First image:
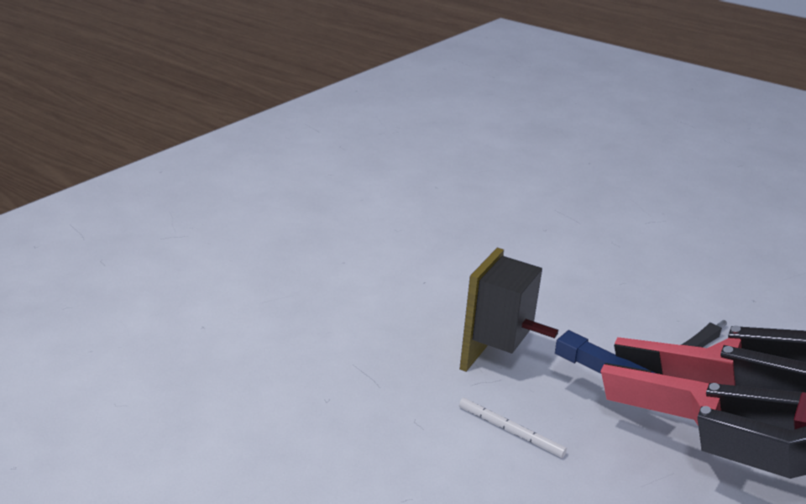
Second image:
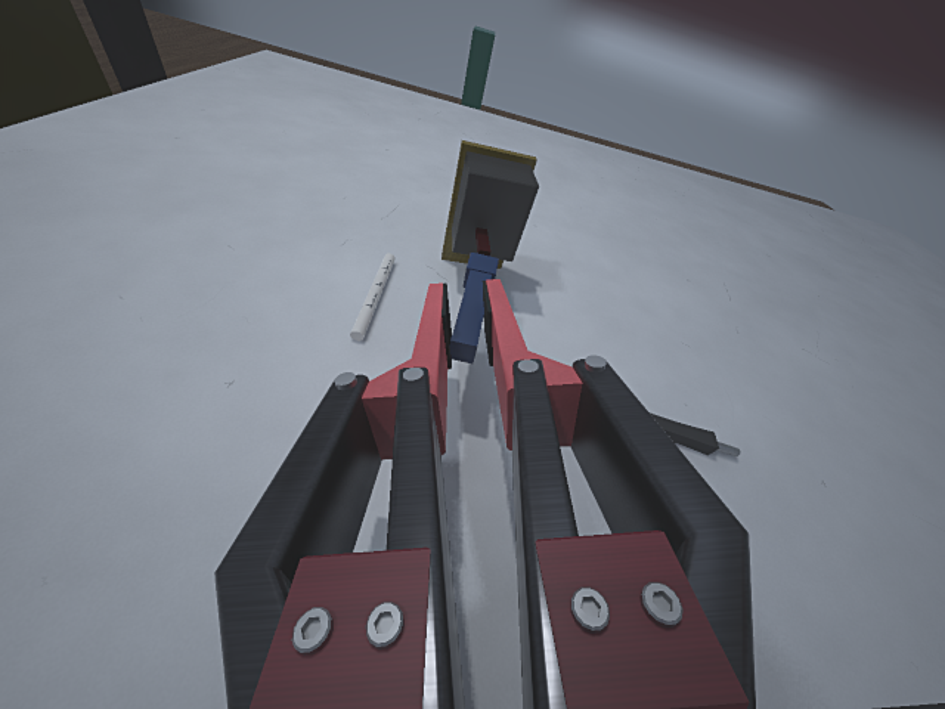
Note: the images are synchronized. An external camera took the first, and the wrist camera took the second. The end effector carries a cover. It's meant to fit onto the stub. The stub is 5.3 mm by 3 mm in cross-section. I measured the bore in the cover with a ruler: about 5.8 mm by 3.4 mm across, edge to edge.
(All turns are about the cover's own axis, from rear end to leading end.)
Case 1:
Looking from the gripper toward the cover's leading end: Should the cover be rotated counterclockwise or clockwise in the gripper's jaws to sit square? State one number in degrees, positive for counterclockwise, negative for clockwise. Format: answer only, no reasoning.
12
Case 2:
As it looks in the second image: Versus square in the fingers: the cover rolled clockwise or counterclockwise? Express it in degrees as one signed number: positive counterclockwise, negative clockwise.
-12
